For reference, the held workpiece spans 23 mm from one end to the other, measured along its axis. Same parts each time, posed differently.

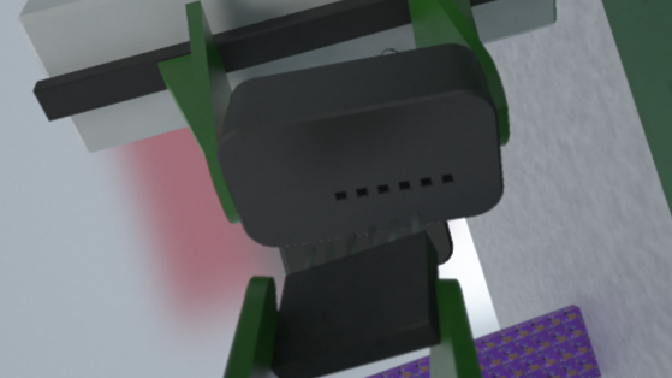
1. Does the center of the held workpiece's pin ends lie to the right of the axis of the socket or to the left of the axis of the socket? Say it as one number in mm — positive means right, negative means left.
-5.4
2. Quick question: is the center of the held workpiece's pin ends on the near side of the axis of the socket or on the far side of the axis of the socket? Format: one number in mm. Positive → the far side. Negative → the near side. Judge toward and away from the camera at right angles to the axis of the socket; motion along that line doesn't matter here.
0.7
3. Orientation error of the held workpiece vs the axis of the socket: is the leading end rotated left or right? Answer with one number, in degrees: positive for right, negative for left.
4
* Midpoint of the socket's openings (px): (394, 187)
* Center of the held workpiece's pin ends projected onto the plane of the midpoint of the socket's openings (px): (361, 193)
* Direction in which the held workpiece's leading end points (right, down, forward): [0.05, -0.56, 0.82]

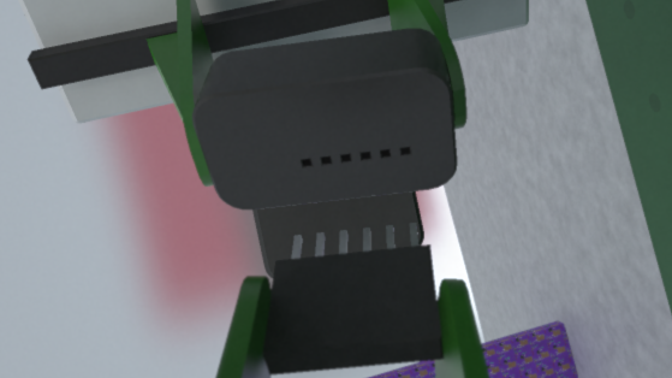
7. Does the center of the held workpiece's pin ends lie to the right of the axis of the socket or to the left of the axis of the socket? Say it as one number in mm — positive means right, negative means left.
0.0
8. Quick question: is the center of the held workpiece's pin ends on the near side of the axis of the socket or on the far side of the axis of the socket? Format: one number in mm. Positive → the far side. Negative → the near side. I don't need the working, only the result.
-0.1
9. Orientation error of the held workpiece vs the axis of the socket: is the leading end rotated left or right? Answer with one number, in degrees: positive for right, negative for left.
0
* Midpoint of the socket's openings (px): (356, 157)
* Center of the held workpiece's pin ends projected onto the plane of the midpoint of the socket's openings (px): (356, 157)
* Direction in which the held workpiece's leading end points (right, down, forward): [0.00, -0.57, 0.82]

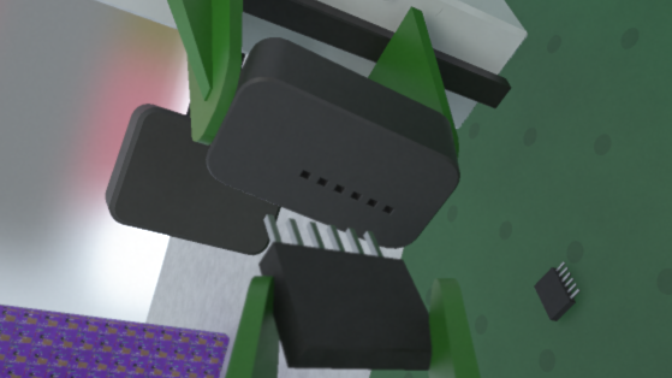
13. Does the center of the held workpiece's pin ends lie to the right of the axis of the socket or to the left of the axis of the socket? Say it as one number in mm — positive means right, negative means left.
-4.1
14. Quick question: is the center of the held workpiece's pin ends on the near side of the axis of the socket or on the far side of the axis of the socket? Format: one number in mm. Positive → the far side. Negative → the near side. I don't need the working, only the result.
-12.2
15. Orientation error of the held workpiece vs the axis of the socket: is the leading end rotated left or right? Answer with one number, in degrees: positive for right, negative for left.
-20
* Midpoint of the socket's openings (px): (347, 193)
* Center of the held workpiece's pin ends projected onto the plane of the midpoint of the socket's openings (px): (327, 137)
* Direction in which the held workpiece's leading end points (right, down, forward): [-0.33, -0.65, 0.69]

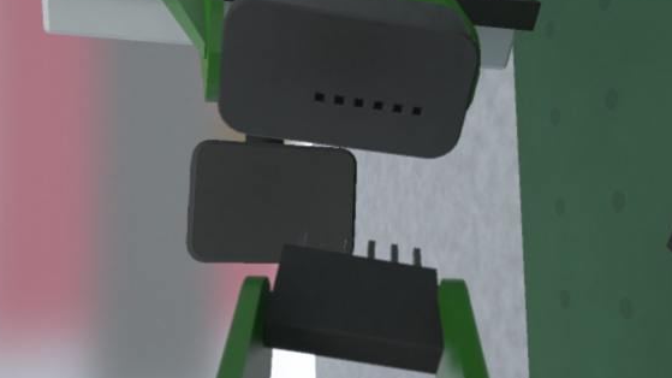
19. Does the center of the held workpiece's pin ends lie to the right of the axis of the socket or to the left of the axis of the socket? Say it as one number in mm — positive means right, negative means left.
-2.4
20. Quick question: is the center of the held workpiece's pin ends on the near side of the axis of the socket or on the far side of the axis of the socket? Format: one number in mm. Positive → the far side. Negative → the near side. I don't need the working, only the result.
11.6
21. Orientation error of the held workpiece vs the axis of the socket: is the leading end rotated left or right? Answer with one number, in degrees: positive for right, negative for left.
3
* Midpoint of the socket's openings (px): (369, 105)
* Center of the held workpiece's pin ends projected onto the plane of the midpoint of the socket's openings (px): (358, 163)
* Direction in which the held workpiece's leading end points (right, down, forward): [0.03, -0.45, 0.89]

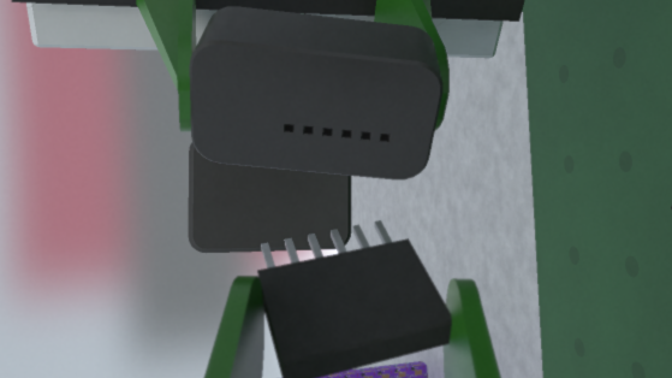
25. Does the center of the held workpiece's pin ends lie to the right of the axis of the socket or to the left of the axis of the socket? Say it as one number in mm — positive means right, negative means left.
-1.4
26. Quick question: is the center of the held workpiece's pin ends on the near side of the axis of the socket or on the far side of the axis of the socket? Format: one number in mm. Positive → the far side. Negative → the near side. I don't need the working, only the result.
1.8
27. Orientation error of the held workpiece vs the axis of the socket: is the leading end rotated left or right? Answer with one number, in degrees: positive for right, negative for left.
-18
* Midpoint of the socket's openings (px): (337, 133)
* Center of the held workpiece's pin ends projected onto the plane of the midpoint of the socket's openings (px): (329, 141)
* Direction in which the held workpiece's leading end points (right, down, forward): [-0.32, -0.54, 0.78]
